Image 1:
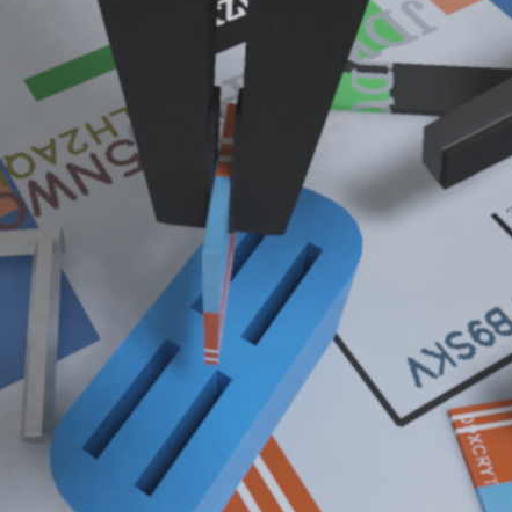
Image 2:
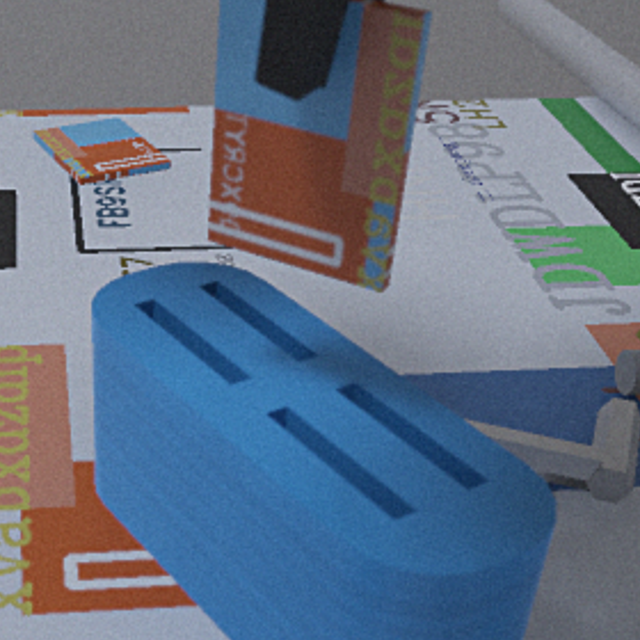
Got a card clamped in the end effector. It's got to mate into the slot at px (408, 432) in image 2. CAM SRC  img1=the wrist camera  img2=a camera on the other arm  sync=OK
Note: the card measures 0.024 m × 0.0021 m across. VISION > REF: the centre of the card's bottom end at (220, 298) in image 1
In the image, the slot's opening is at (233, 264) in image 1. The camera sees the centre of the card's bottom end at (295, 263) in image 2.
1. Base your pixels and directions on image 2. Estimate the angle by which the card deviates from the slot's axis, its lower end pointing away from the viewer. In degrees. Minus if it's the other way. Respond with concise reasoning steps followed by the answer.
Lower end at (295, 263)
20 mm back along its center line: (311, 103)
If it were straight, that would be at (310, 102)
The difference has a component of 0.6 px toward the viewer
At about 3.22 px/mm, that's 0.6 / 3.22 = 0.2 mm
Its upper end leans asin(0.2 / 20) = 1° that way, so its lower end points away from the viewer
=> 1
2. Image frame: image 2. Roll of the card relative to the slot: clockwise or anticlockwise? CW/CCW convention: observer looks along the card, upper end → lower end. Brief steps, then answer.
Across its lower end, its midline runs from (211, 238) to (385, 290)
Matched to the slot, that would run from (240, 225) to (357, 306)
So it's rolled about 26° anticlockwise
=> anticlockwise
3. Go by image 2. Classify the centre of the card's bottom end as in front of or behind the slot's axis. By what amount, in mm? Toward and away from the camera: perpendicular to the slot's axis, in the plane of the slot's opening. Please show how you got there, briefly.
Image 2: lower end at (295, 263), slot at (408, 432)
Image 1: lower end at (220, 298), slot at (233, 264)
Let g be the gap along the axis, d the offset away from image 2's camera, and s the offset to the right in image 2
s ≈ -16.5 mm
In image 2 it looks 18.4 mm out along the axis: 0.83 g + 0.56 d + 0.04 s = 18.4
In image 1 it looks -1.9 mm across the axis (right is positive): -0.96 d - 0.28 s = -1.9
Solving: g = 18.4 mm, d = 6.8 mm
=> 6.8 mm behind
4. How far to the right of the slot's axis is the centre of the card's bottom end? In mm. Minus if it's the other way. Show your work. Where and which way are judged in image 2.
Lower end at (295, 263), slot at (408, 432)
Gap along the axis ≈ 18.3 mm
Pushed straight in, it lands at (283, 389)
Its miss has a component of 129.1 px to the left
Scale that way ≈ 7.82 px/mm
Offset = 129.1 / 7.82 = 16.5 mm
=> -16.5
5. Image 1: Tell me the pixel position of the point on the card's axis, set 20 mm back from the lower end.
(222, 227)
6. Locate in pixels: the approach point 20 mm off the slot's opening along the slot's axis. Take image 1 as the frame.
(235, 204)
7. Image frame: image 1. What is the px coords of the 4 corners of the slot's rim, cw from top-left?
(260, 216), (274, 224), (205, 316), (190, 307)
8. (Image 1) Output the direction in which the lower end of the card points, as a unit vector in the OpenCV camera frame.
[0.03, 0.51, 0.86]
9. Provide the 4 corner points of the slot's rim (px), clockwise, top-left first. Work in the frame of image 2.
(334, 389), (355, 382), (489, 481), (467, 490)
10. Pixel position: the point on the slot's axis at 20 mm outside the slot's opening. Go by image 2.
(432, 291)
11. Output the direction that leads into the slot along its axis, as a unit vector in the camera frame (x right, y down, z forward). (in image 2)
[-0.01, 0.79, 0.62]
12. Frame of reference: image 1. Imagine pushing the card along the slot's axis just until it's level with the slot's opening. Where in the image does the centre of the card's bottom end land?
(220, 345)
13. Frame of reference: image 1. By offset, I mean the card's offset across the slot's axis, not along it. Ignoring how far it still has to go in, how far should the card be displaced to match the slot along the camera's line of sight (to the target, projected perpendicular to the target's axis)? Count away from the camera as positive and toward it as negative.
+17.7 mm
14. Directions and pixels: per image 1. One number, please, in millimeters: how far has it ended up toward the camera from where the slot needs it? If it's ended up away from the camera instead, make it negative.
+17.7 mm
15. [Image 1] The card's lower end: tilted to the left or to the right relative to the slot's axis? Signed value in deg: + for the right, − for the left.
0
